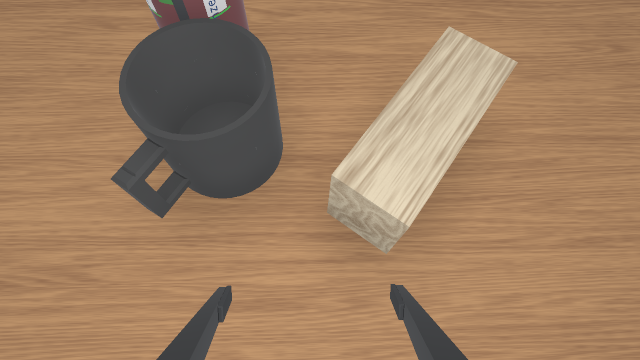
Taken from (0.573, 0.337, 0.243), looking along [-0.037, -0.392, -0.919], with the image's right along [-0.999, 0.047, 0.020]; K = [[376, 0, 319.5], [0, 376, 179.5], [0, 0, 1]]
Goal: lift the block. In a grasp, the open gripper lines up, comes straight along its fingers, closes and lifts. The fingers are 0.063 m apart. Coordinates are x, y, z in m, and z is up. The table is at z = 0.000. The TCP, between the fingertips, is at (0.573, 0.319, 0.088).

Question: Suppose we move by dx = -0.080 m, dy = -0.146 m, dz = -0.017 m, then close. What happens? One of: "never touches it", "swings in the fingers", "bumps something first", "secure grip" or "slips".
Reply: never touches it

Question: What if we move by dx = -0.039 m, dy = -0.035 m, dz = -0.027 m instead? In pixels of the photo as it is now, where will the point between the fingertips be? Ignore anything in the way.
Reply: (385, 222)

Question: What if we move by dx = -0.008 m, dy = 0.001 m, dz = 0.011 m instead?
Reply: (334, 288)
